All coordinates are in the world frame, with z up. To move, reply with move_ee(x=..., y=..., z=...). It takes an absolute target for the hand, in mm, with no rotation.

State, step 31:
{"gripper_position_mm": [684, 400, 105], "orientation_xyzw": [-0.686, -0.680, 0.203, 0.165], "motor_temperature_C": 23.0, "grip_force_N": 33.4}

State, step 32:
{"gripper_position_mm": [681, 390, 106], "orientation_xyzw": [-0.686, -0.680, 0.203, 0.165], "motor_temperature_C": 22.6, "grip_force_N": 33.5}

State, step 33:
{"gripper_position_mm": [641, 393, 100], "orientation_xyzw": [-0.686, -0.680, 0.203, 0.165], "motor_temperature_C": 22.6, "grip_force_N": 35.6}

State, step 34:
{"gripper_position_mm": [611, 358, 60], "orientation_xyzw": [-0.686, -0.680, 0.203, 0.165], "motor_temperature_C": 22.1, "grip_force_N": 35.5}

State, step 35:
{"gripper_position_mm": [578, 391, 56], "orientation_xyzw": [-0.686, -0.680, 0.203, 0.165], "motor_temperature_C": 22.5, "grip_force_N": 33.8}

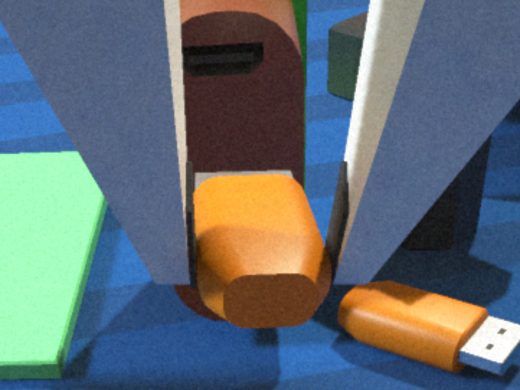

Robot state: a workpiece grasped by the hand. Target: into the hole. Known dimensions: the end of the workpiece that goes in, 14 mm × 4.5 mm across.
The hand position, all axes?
[578, 391, 56]
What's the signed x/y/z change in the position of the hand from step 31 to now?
[-106, -9, -49]
